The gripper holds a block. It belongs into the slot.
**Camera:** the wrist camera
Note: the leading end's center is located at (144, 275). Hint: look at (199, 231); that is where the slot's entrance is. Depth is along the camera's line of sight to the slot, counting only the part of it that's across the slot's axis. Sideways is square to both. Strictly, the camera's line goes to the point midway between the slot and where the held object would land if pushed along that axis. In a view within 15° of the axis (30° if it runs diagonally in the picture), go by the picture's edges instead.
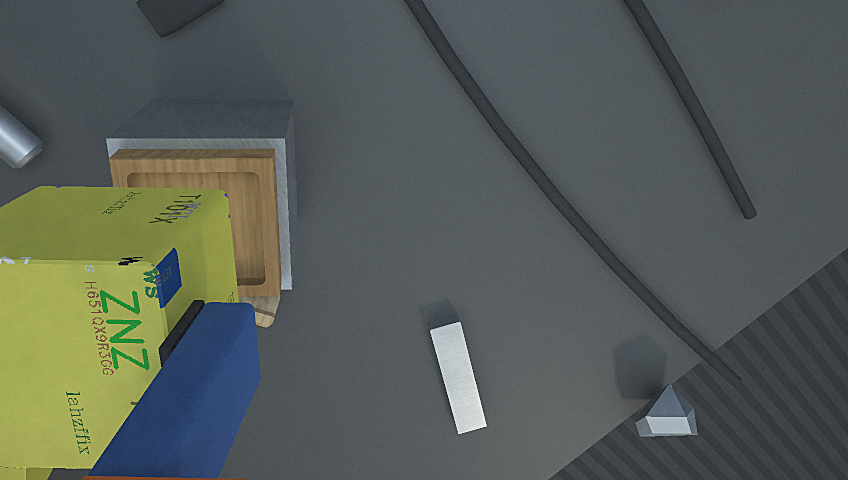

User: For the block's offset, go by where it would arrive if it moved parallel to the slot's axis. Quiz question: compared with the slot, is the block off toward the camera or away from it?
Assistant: Toward it
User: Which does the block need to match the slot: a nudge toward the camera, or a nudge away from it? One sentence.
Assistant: It needs a nudge away from the camera.
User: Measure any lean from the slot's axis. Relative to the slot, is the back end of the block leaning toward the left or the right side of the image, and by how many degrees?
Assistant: Toward the left side, 8.2 degrees
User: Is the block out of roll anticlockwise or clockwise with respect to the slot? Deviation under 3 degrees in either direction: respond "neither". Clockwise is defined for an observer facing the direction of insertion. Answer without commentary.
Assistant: neither
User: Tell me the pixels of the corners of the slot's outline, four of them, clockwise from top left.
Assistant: (125, 172), (258, 171), (265, 285), (142, 288)
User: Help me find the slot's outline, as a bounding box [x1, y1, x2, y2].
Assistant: [125, 171, 265, 288]
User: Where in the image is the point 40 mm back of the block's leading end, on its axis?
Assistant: (52, 371)
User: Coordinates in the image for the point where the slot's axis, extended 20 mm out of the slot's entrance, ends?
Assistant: (188, 254)
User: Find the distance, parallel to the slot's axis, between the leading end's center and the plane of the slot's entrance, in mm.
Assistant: 80.8 mm
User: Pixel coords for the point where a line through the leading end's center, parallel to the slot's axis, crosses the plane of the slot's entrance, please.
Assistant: (202, 171)
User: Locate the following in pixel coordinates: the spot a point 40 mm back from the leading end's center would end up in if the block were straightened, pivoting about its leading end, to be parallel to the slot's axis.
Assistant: (89, 374)
